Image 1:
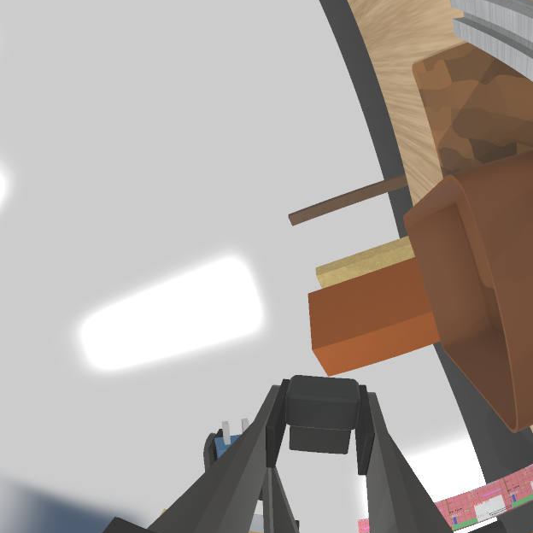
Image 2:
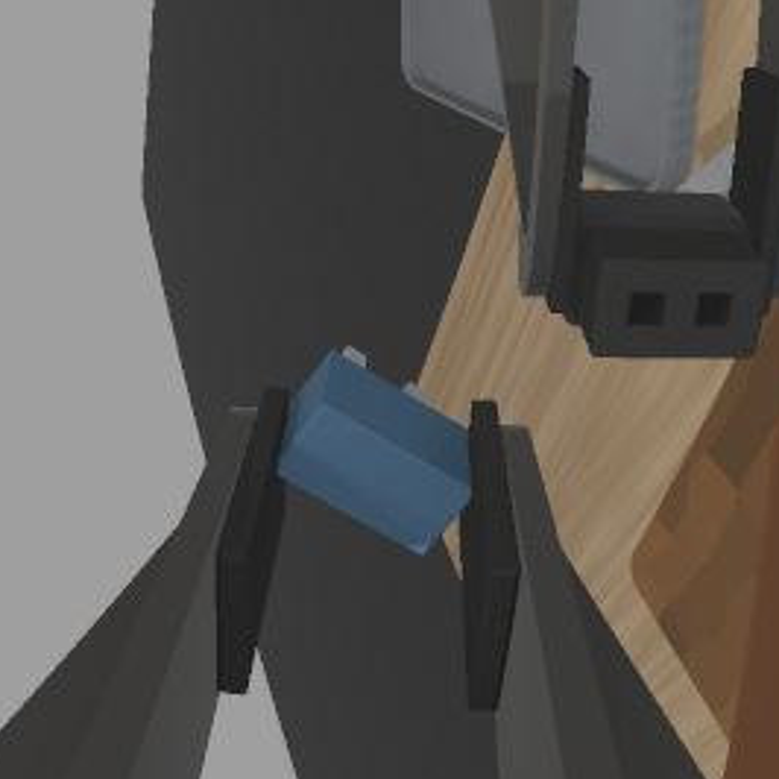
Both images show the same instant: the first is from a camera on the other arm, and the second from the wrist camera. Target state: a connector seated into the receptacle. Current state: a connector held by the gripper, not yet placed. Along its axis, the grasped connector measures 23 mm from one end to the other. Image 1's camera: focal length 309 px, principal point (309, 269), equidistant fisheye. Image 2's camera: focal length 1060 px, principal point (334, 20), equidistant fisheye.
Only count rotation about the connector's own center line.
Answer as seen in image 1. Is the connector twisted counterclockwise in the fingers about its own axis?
Yes
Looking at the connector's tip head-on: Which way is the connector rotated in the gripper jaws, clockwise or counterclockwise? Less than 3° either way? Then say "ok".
Counterclockwise
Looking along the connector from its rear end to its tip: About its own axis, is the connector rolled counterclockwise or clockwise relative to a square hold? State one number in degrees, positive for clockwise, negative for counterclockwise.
30
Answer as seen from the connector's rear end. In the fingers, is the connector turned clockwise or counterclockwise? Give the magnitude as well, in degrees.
30° clockwise
